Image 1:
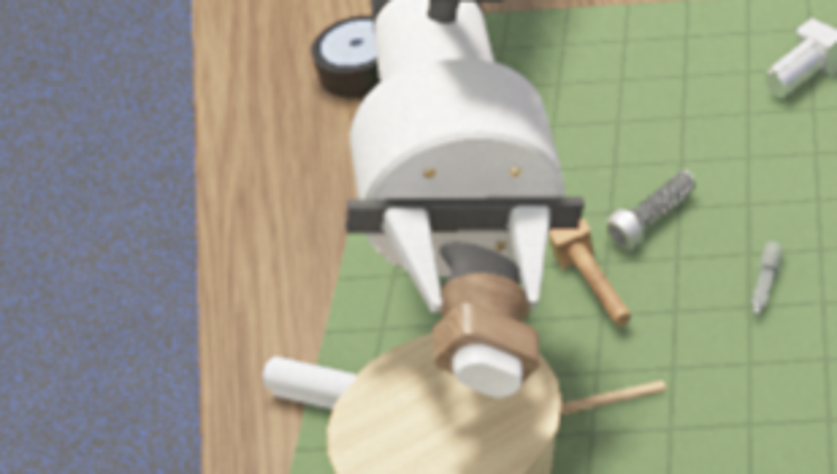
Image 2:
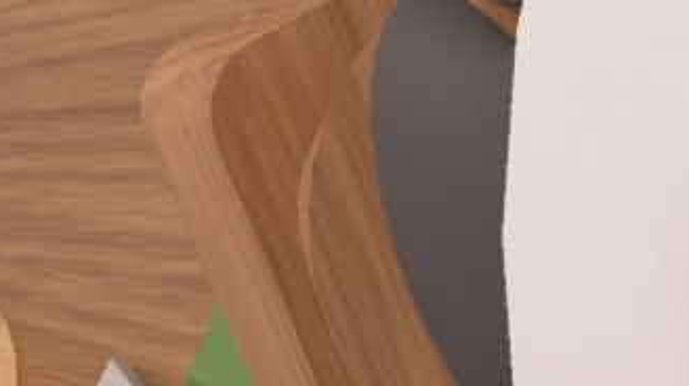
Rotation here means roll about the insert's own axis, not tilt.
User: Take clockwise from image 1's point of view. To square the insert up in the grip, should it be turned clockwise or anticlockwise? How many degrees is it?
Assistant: 28 deg anticlockwise
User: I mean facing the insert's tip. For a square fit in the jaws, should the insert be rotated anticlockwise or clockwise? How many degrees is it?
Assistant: 28 deg anticlockwise
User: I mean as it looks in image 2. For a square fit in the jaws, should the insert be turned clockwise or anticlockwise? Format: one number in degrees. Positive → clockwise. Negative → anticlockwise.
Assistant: 28
